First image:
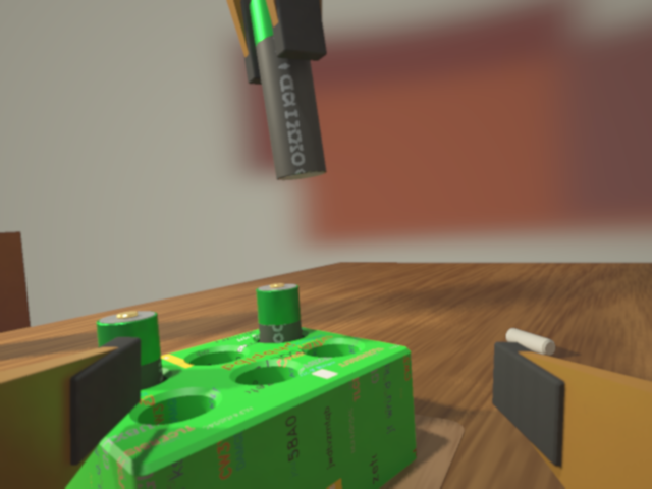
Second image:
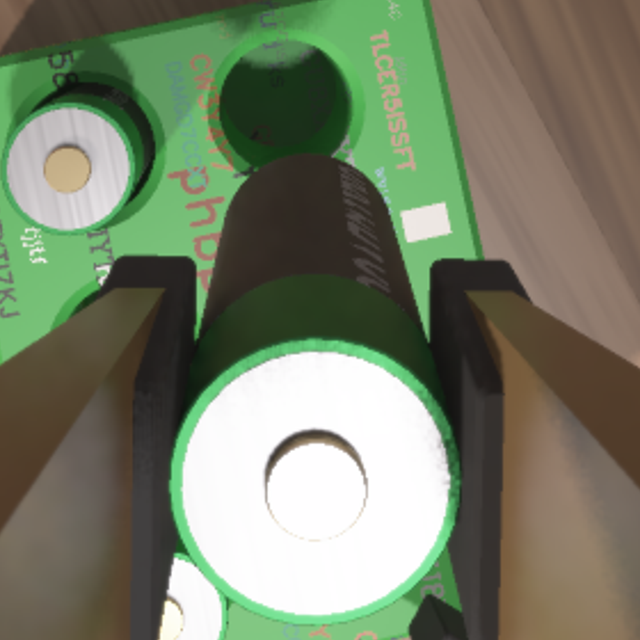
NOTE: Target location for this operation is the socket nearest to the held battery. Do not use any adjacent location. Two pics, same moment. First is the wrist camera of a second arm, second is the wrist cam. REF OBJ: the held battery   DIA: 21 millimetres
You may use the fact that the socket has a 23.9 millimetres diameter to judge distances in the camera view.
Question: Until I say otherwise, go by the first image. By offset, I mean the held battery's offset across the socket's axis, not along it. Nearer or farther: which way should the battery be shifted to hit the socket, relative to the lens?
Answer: Farther

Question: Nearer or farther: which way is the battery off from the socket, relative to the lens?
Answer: Nearer

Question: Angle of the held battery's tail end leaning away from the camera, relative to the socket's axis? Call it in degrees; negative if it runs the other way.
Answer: 0

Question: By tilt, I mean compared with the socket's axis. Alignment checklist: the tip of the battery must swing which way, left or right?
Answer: left

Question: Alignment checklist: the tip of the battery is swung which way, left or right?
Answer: right

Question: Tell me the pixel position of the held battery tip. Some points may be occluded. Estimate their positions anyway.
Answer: (301, 176)

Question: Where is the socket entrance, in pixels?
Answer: (332, 347)

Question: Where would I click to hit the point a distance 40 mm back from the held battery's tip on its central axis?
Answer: (287, 78)

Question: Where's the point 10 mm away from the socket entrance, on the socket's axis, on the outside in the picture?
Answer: (331, 324)

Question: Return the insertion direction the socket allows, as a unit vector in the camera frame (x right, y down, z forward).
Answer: [0.07, 1.00, 0.05]

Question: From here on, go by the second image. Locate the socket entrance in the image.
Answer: (286, 108)

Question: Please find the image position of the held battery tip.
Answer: (307, 238)

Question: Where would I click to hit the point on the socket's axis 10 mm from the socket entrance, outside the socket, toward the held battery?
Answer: (288, 112)

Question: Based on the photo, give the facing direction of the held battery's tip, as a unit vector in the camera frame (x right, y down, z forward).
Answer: [-0.03, -0.04, 1.00]

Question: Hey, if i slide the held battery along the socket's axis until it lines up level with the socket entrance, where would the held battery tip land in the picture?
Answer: (287, 163)

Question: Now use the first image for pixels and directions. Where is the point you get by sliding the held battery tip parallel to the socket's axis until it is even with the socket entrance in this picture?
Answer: (313, 352)

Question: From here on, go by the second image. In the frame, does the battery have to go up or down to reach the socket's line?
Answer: It has to go up in the frame.

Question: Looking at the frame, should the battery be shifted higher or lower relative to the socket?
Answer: Higher
